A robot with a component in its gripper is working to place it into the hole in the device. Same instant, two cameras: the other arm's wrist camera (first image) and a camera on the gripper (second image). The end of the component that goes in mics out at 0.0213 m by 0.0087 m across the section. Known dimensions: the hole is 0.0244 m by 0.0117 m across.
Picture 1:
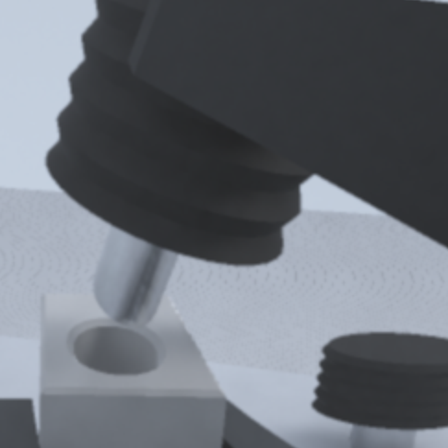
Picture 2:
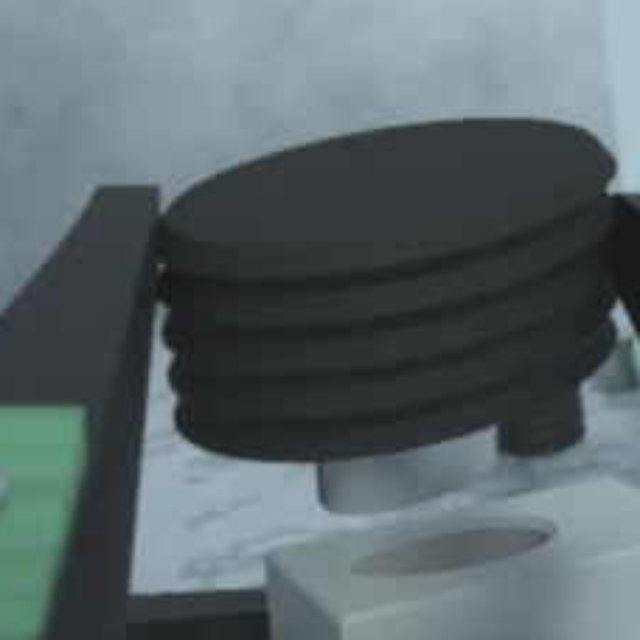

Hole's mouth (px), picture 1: (115, 343)
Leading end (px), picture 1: (122, 296)
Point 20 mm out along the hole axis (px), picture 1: (123, 199)
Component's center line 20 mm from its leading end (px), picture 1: (177, 147)
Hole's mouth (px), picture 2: (450, 544)
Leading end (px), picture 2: (409, 481)
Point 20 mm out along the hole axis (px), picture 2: (437, 366)
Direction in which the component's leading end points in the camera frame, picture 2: [0.10, 0.94, 0.34]
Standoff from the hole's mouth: 8 mm
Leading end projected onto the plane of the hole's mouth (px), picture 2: (415, 553)
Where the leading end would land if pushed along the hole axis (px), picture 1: (119, 353)

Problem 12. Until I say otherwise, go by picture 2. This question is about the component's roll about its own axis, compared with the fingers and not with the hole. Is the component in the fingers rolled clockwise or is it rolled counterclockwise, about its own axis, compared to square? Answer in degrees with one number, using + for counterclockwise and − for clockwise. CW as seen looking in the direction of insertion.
+19

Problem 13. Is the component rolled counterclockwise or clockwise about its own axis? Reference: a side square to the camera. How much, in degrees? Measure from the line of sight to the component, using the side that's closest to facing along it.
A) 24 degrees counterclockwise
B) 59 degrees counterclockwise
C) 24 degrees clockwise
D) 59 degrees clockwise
A

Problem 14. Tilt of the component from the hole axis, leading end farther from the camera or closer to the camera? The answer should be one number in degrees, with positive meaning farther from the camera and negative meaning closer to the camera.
+17

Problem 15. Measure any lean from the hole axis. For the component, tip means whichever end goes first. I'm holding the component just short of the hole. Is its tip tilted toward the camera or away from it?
Away from the camera.

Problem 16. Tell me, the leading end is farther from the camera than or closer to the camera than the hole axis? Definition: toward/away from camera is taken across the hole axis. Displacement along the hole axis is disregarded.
Closer

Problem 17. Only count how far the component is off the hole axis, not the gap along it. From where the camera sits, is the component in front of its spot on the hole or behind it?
in front

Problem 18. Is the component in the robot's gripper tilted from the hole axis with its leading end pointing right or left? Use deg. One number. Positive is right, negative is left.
0

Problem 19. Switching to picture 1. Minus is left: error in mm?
1 mm

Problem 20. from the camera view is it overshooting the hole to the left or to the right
to the right
